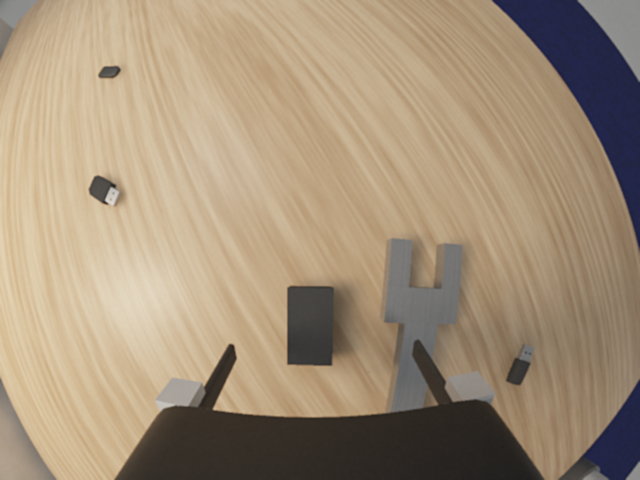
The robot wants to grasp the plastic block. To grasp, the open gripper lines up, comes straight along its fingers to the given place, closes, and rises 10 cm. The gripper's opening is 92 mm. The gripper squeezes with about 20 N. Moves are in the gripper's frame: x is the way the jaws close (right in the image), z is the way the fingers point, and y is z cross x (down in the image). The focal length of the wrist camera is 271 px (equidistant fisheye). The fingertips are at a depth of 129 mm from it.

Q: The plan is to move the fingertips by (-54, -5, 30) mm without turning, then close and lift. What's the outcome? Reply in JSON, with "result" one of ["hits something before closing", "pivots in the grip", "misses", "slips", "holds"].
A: {"result": "hits something before closing"}

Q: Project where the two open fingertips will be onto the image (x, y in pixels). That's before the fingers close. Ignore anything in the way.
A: (174, 314) and (310, 320)

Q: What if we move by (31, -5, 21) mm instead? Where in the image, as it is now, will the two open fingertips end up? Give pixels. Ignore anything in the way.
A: (297, 326) and (449, 317)
